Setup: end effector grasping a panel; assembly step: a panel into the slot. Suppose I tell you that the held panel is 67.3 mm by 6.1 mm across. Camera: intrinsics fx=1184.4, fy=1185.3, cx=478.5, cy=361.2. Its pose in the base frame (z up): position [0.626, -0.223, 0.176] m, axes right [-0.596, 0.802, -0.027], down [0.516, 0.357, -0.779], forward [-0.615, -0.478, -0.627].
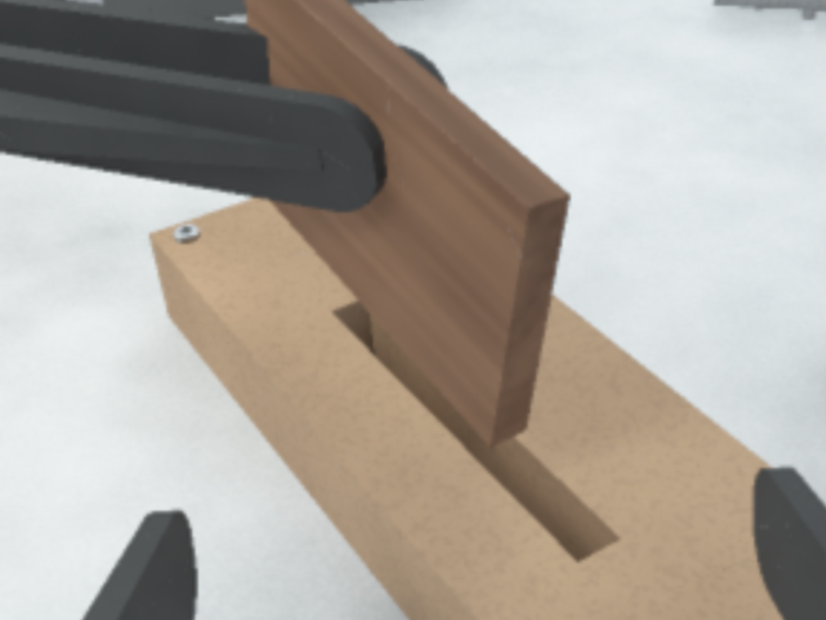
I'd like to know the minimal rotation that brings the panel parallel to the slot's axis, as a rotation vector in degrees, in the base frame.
[9, 0, 0]
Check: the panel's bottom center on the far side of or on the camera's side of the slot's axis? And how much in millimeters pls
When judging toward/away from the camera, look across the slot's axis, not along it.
far side, 11.4 mm
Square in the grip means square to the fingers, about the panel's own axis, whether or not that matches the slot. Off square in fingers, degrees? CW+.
+27°
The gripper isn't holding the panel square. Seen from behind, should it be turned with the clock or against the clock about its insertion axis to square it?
It should be turned against the clock.
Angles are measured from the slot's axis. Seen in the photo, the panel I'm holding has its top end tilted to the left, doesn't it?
No
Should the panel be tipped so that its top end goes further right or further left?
left
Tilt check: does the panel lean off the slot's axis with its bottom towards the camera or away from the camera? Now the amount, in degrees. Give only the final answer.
away, 6°
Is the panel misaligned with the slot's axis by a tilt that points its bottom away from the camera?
yes
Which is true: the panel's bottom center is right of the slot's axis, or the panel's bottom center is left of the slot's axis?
left
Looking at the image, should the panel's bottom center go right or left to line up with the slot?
right
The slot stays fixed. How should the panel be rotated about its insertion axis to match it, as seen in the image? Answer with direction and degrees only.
clockwise 2 degrees
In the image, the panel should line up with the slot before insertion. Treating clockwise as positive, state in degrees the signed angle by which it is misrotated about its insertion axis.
-2°
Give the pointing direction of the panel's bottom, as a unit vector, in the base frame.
[0.00, -0.16, -0.99]
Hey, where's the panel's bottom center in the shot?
[376, 296]
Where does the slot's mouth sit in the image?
[458, 411]
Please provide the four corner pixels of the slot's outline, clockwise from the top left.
[330, 311], [368, 296], [621, 538], [577, 562]
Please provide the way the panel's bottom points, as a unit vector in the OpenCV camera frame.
[-0.10, 0.71, 0.69]
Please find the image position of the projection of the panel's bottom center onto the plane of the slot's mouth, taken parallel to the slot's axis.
[384, 370]
